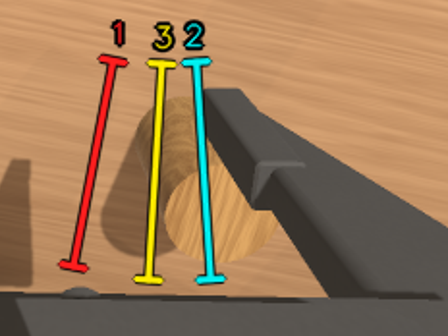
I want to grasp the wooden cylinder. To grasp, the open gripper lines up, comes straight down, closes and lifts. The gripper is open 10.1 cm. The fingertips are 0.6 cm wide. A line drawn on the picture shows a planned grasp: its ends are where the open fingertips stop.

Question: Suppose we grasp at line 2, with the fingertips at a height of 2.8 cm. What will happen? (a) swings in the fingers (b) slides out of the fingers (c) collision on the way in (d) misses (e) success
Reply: e
